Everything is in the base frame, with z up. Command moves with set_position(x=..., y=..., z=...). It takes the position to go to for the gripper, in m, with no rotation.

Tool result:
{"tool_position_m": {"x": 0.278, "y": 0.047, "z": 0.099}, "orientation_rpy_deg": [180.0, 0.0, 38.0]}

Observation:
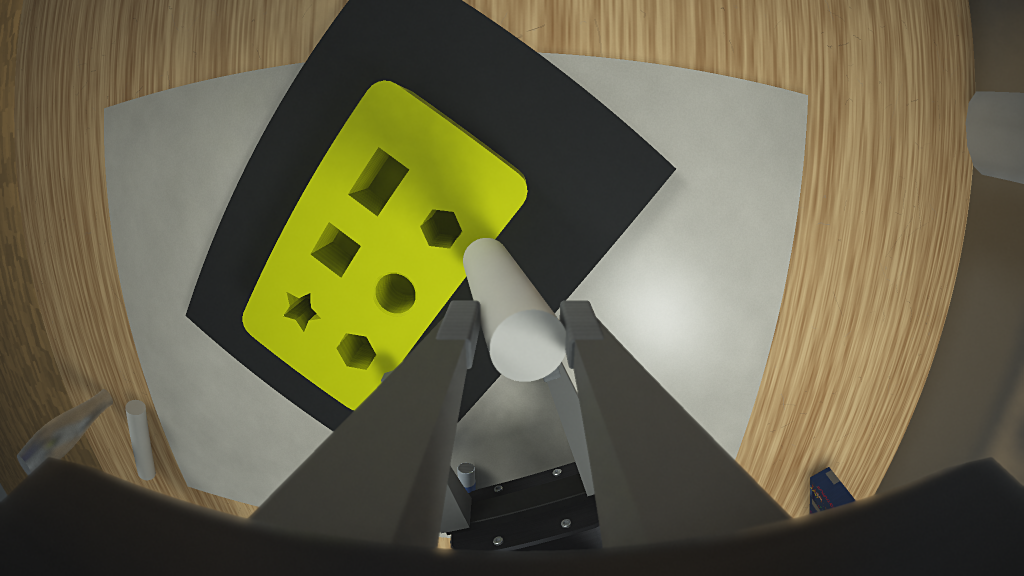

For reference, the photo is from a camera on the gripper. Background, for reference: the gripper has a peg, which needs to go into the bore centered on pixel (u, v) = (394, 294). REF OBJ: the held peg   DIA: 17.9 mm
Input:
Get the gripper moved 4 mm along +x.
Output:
set_position(x=0.282, y=0.047, z=0.099)
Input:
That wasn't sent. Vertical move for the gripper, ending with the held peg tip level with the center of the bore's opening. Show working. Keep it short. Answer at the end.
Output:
Now at {"x": 0.278, "y": 0.047, "z": 0.099}
Move by {"x": 0.000, "y": 0.000, "z": -0.006}
x: 0.278 + 0.000 = 0.278
y: 0.047 + 0.000 = 0.047
z: 0.099 - 0.006 = 0.093
Answer: set_position(x=0.278, y=0.047, z=0.093)
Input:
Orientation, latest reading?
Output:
[180.0, 0.0, 38.0]
